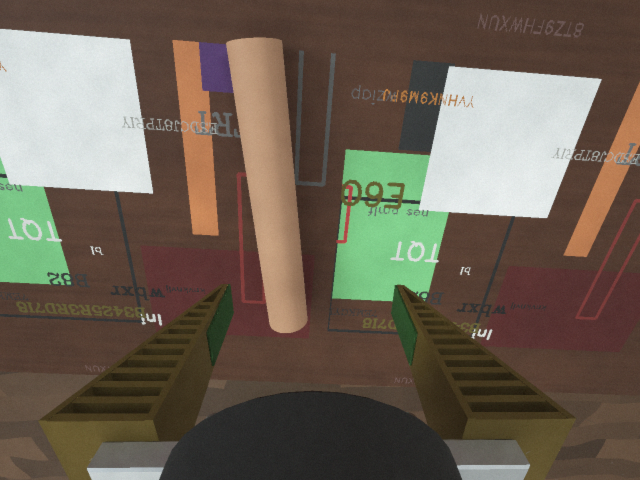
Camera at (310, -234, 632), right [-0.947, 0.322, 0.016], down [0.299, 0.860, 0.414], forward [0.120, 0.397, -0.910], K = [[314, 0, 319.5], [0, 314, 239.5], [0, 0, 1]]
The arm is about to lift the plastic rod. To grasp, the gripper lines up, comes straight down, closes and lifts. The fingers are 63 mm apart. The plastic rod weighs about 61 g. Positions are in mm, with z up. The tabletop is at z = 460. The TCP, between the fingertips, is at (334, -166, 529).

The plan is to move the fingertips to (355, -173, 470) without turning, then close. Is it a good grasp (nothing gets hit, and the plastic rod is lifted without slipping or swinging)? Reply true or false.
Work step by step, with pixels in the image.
Open fingertips: (218, 236) and (330, 237)
Their height above the table: 10 mm
Way in: clear.
The fingers overlap it by 15 mm from their tips.
Width at the pads: 23 mm
Once gripped, the pads press on it head-on.
Weight: about 61 g
Center of mass: (274, 207), 19 mm horizontally from the middle of where it's gripped
The pads can hold that.
Answer: true

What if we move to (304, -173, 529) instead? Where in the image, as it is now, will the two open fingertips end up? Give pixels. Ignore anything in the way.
(297, 262) and (465, 263)

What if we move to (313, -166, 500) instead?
(288, 249) and (422, 250)
